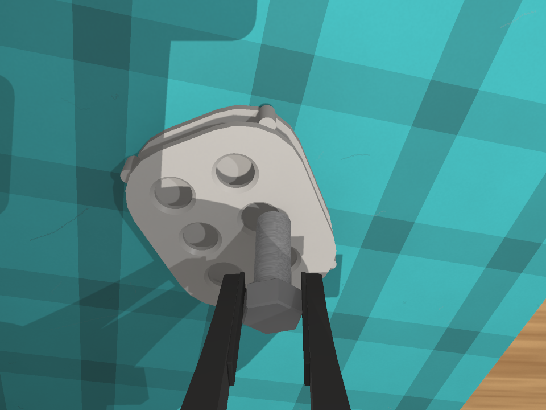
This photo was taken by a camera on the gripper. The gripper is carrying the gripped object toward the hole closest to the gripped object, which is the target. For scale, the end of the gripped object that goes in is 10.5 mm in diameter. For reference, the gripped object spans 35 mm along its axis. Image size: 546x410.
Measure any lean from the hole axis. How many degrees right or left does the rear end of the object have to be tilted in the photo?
2° right.
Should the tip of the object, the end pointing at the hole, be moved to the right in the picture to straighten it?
No
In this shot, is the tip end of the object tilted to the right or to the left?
It's tilted to the right.
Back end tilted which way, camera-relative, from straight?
Away from the camera.
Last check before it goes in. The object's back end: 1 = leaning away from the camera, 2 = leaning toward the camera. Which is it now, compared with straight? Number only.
1
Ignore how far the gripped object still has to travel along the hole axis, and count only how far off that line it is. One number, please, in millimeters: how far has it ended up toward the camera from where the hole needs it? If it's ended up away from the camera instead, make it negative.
+0.7 mm
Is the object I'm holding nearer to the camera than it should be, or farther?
It's nearer than it should be.
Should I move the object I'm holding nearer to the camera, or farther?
I should move it farther.
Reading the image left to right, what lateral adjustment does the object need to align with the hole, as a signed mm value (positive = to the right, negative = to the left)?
-4.5 mm
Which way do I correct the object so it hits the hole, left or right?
left
